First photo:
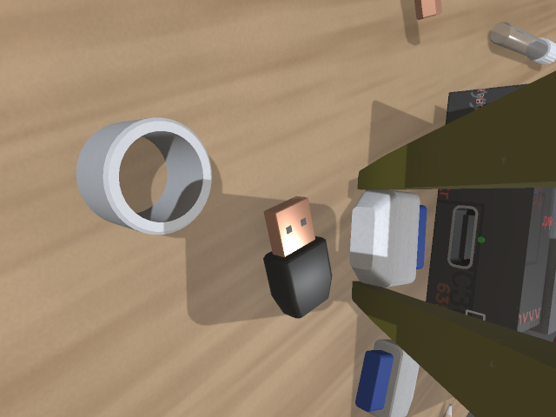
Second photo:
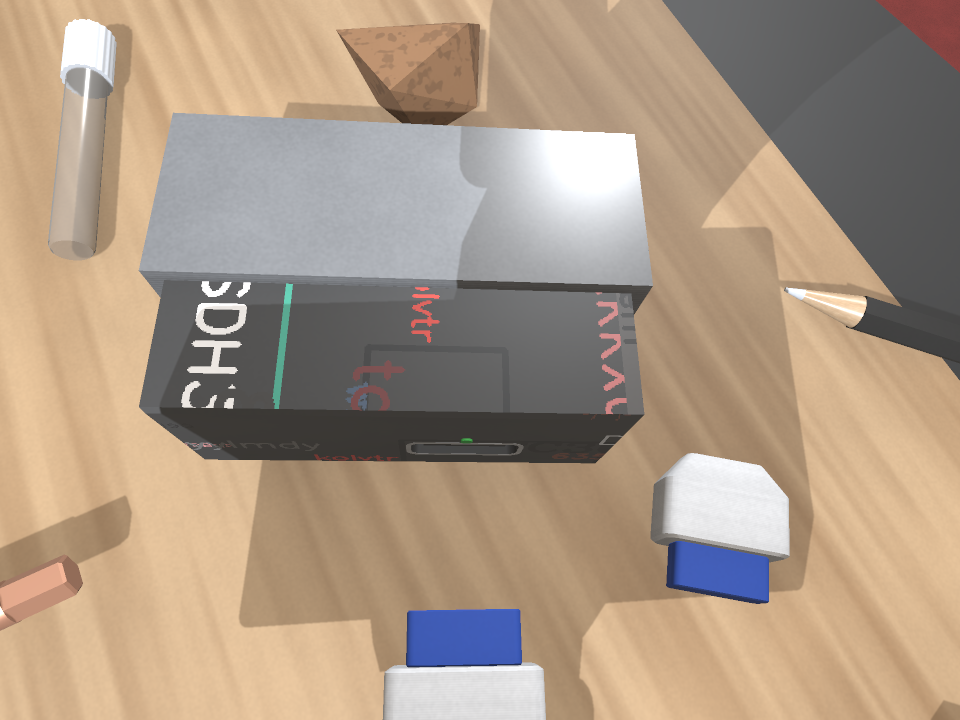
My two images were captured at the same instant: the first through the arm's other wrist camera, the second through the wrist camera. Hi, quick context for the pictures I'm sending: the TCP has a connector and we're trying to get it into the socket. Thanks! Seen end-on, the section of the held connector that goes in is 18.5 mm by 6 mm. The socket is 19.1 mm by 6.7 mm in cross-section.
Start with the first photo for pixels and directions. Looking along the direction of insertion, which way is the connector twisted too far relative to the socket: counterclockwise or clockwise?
counterclockwise
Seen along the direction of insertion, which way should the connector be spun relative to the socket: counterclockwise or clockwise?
It should be spun clockwise.
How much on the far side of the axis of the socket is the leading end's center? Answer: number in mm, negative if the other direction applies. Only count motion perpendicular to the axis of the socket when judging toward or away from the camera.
1.6
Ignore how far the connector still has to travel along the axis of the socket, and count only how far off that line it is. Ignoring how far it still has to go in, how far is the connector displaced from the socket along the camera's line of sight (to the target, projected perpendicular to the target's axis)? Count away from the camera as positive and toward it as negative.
+1.6 mm
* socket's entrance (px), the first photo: x=462, y=236
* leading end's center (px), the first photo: x=416, y=236
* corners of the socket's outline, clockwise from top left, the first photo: x=455, y=207, x=475, y=209, x=469, y=267, x=449, y=263
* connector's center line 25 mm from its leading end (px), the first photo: x=364, y=237
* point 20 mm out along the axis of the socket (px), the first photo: x=433, y=237
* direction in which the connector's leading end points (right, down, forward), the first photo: [0.74, 0.03, 0.67]
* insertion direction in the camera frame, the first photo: [0.74, 0.04, 0.67]
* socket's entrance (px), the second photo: x=464, y=449
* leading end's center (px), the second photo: x=463, y=609
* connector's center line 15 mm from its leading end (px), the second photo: x=464, y=711
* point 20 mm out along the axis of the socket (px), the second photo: x=464, y=565
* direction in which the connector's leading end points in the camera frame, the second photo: [-0.02, -0.93, 0.37]
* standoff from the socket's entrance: 27.0 mm
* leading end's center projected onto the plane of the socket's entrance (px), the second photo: x=464, y=451
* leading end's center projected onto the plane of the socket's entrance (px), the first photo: x=457, y=236
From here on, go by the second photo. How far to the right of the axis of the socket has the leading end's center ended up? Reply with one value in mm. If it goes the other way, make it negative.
-0.1
